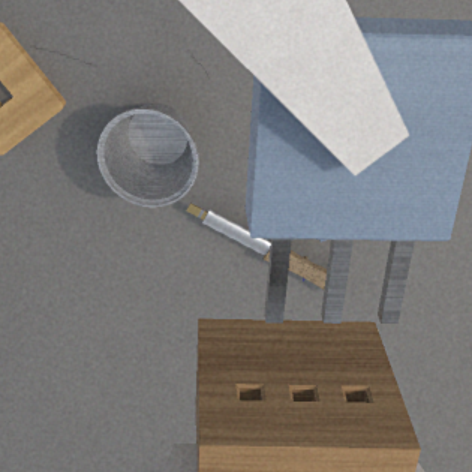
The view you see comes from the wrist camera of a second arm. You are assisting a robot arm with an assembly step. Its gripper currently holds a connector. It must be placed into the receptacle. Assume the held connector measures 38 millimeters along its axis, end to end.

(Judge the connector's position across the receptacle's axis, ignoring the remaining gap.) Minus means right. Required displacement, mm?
2.3 mm
